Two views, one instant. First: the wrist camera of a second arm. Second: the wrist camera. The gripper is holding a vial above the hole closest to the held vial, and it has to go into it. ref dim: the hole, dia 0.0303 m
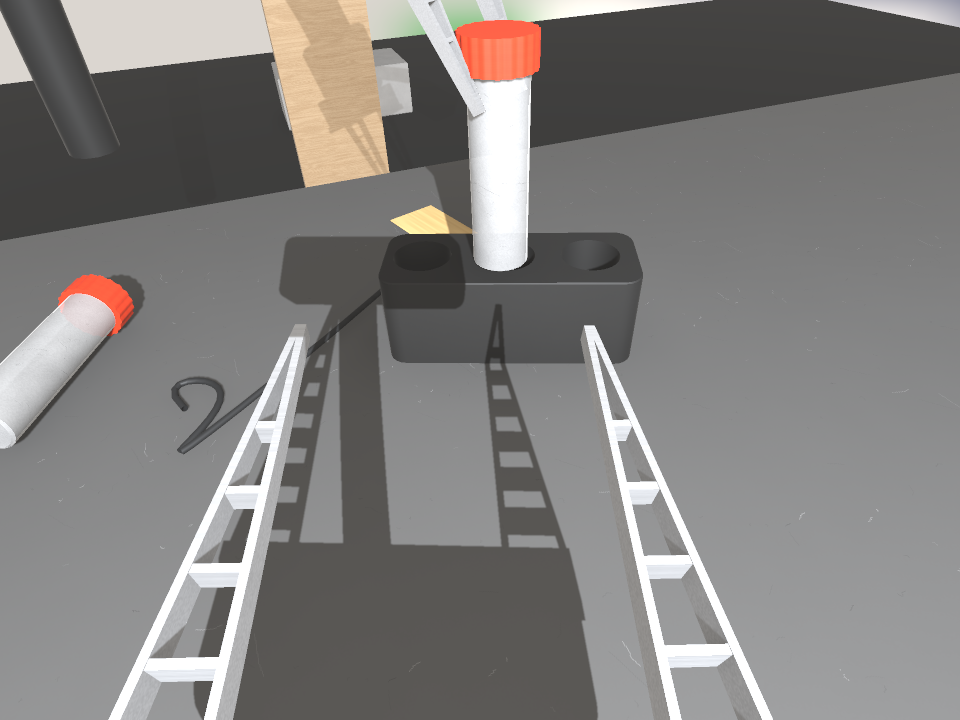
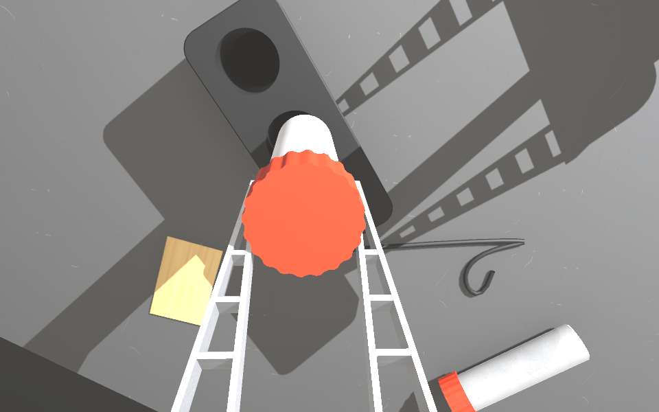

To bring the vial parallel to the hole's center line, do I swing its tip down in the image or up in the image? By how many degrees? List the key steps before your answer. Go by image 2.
Tip at x=304, y=141
50 mm back along its center line: x=304, y=168
If it were straight, that would be at x=304, y=168
The difference has a component of 0.0 px down in the image
At about 2.44 px/mm, that's 0.0 / 2.44 = 0.0 mm
Its back end leans asin(0.0 / 50) = 0° that way
Answer: 0°
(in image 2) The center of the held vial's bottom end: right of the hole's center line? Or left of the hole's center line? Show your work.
Tip at x=304, y=141, hole at x=296, y=140
Gap along the axis ≈ 0.2 mm
Pushed straight in, it lands at x=304, y=141
Its miss has a component of 8.7 px right
Scale that way ≈ 1.98 px/mm
Offset = 8.7 / 1.98 = 4.4 mm
Answer: Right
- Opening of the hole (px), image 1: x=505, y=255
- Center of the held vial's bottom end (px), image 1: x=500, y=258
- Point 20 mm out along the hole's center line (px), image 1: x=505, y=219
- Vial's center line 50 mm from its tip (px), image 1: x=499, y=163
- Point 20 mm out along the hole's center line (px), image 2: x=295, y=149
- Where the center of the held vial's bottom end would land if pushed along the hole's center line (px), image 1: x=500, y=258
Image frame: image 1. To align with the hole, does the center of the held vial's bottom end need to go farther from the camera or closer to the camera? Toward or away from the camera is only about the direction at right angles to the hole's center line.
Farther
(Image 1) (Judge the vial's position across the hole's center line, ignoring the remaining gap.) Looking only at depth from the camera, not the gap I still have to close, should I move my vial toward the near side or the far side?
Toward the far side.
